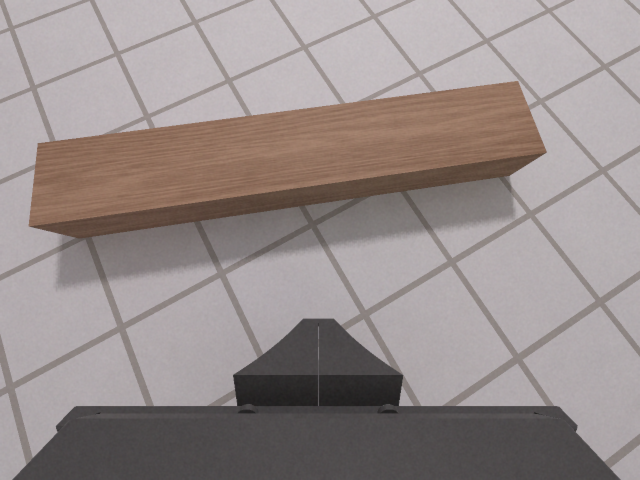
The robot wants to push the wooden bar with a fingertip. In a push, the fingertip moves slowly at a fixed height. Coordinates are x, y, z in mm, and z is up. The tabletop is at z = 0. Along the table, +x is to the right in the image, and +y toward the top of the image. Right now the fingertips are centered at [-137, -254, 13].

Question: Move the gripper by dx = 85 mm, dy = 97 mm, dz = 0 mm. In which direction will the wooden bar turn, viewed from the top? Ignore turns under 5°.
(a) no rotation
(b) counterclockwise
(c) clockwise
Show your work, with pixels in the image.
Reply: The push goes from [318, 332] to [477, 141].
In the image, it goes mostly up.
The center of mass is at [295, 161].
The push's line passes right of the center of mass.
Pushing up, right of the center of mass, turns it counterclockwise.
Answer: b
